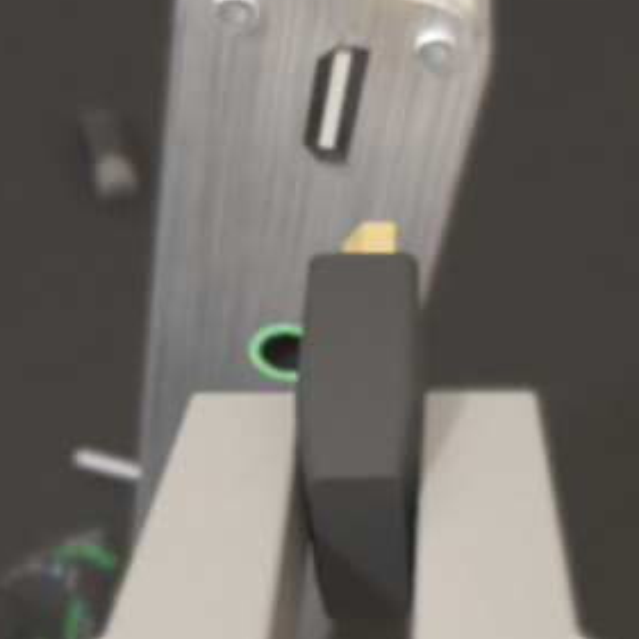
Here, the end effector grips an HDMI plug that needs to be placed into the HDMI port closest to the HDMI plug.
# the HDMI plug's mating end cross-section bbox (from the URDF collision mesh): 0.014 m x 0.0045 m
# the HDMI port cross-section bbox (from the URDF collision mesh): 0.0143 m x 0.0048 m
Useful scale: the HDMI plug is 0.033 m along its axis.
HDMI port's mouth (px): (334, 106)
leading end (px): (372, 287)
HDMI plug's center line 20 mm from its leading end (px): (366, 435)
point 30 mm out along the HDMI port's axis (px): (310, 321)
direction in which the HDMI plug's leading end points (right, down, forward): [-0.05, -0.67, 0.74]
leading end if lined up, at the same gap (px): (318, 246)
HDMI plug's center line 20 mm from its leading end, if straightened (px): (361, 456)
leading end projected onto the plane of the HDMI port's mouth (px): (382, 146)
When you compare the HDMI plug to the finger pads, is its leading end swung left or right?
left
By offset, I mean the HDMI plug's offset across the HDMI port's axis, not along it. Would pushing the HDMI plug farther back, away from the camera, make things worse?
Yes
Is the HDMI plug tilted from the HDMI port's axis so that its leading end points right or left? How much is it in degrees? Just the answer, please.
1 deg left
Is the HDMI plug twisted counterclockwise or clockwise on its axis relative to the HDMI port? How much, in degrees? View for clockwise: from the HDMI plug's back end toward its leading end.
13 deg counterclockwise
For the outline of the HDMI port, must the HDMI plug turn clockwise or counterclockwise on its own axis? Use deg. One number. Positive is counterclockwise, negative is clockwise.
-13
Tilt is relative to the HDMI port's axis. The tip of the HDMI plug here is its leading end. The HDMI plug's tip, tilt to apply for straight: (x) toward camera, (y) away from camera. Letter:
x
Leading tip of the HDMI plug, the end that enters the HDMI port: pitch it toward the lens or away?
Toward the lens
